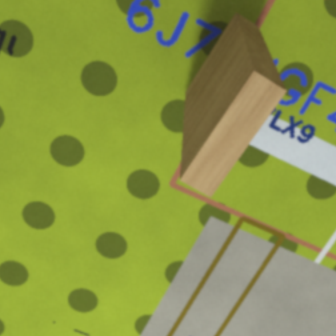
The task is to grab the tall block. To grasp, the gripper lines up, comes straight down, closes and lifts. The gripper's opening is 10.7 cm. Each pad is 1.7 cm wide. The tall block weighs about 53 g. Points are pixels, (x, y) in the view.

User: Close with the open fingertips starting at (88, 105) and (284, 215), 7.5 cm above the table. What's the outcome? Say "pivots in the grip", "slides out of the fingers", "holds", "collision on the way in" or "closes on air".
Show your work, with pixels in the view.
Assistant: Way in: clear.
The fingers overlap it by 3.9 cm from their tips.
Width at the pads: 1.4 cm
Once gripped, the pads press on it head-on.
Weight: about 53 g
Center of mass: (225, 91), 2.6 cm horizontally from the middle of where it's gripped
The pads can hold that.
Answer: holds
